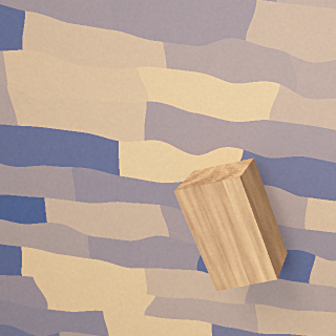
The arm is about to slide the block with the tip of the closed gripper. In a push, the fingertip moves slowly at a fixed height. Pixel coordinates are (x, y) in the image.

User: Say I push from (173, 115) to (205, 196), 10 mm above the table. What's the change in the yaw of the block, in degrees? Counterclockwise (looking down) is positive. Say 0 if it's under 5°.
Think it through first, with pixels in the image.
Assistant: In the image, it goes mostly down.
The center of mass is at (235, 224).
The push's line passes left of the center of mass.
Pushing down, left of the center of mass, turns it counterclockwise.
Answer: 6
